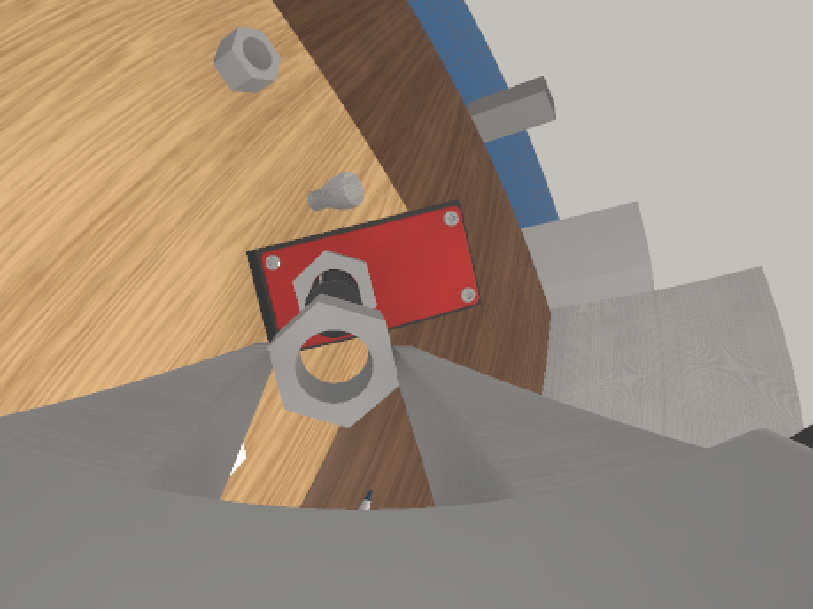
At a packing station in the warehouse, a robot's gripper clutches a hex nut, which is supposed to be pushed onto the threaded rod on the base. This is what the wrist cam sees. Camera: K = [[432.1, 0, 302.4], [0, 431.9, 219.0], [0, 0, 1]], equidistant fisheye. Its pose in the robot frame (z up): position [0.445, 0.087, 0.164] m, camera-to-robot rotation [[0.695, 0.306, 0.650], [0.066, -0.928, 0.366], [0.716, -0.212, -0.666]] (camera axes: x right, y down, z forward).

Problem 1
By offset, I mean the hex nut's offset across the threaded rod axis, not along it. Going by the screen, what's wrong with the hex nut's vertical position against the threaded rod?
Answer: It's low
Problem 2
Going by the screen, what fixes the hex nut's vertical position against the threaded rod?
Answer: Bring it higher
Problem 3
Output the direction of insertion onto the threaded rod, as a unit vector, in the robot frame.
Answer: [0.71, 0.33, -0.61]
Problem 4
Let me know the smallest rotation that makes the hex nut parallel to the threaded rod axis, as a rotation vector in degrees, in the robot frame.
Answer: [0, 0, 0]
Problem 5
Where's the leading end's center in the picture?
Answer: (334, 351)
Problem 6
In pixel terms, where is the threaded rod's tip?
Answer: (333, 310)
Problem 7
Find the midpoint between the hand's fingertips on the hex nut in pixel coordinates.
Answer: (334, 352)
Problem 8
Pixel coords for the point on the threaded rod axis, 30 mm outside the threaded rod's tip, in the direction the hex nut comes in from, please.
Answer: (333, 329)
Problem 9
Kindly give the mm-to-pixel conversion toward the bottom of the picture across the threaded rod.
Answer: 3.0
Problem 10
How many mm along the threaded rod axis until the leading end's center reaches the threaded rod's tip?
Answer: Hard to tell from nearly end-on: about 3 to 19 mm. A look from the side would settle it.
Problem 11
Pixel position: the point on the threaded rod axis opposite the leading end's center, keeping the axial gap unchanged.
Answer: (333, 316)
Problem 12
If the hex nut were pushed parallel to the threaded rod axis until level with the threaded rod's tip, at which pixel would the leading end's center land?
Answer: (334, 341)
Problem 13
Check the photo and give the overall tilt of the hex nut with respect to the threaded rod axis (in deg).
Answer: 0°
